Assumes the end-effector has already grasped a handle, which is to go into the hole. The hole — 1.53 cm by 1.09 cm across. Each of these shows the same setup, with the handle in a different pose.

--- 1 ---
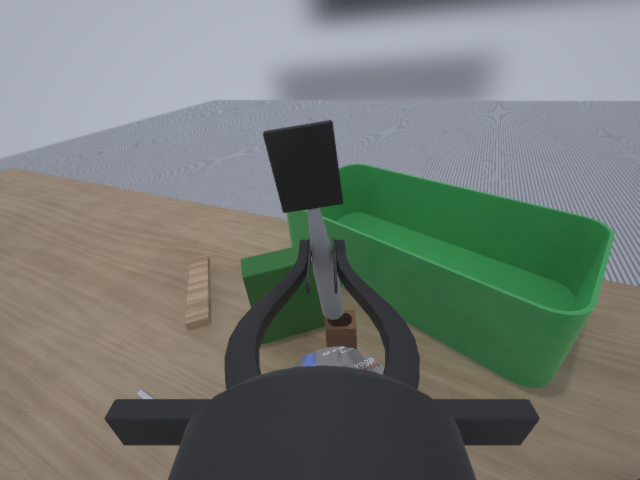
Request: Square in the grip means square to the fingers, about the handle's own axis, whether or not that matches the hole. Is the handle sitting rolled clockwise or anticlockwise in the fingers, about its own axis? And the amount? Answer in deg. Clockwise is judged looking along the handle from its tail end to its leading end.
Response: anticlockwise, 2°

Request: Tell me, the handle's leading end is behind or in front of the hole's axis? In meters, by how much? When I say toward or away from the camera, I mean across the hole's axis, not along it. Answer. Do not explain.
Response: behind, 0.0025 m

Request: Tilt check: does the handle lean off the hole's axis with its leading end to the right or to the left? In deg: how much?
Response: right, 5°

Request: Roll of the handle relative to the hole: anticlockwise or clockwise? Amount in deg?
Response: anticlockwise, 2°

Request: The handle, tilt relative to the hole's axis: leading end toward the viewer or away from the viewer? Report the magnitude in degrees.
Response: 0°

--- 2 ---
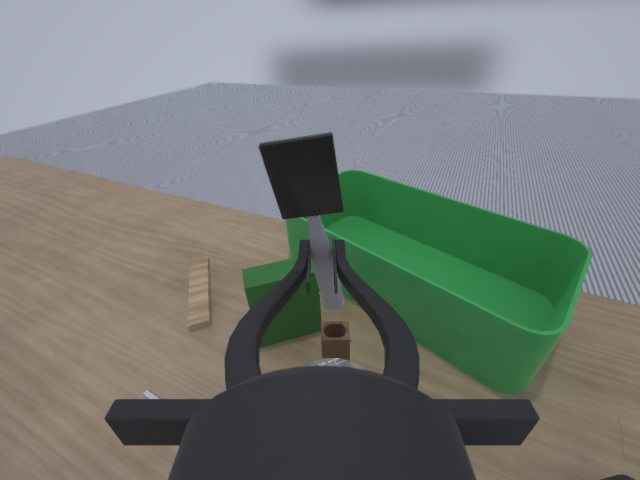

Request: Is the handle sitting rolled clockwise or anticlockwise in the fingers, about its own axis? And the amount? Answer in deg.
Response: 0°

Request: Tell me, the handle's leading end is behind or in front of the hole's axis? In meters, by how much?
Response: behind, 0.0060 m

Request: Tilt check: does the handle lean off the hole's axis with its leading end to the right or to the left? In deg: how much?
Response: right, 7°

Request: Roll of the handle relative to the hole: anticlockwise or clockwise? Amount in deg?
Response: clockwise, 1°

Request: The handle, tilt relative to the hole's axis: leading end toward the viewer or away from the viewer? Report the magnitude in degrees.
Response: away, 8°
